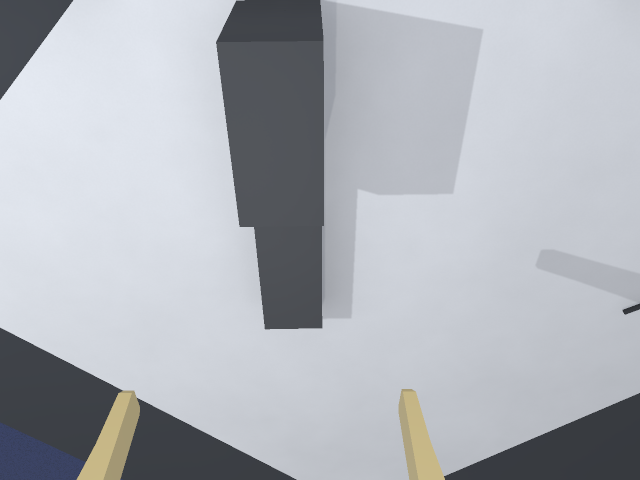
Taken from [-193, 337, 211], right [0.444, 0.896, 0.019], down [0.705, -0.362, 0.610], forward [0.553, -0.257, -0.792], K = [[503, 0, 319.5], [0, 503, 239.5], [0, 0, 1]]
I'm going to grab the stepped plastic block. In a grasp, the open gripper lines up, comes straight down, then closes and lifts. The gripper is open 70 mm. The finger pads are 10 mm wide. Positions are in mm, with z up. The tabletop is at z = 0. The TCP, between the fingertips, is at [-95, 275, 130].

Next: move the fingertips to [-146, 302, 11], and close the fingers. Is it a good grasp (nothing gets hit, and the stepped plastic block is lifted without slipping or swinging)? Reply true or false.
true

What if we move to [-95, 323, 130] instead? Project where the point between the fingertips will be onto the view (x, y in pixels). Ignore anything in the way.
[443, 342]

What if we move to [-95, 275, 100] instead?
[275, 316]

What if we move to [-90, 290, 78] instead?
[325, 263]
